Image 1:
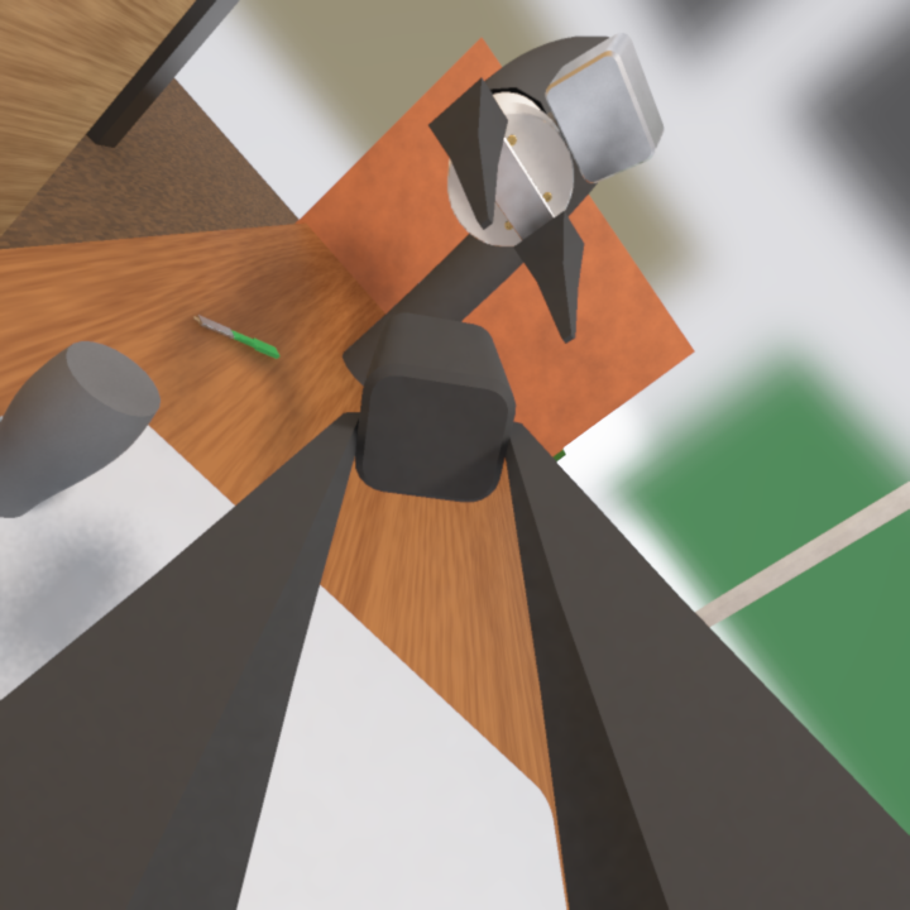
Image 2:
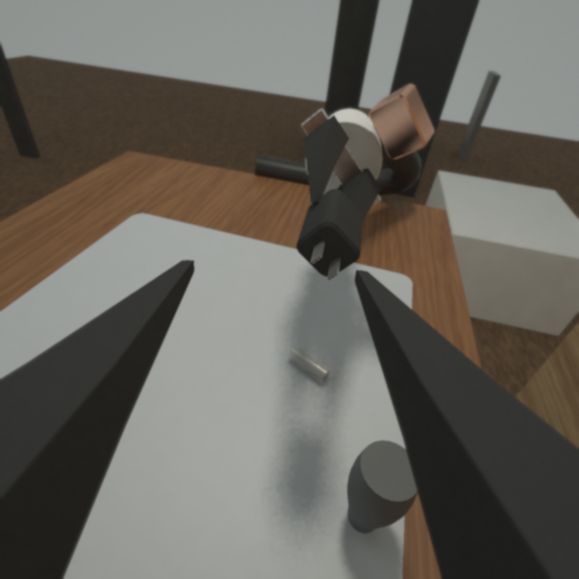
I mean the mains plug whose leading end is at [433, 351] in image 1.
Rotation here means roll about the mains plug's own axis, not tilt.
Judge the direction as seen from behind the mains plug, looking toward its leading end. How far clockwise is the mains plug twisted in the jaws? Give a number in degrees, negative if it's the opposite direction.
6
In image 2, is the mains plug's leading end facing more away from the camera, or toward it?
toward
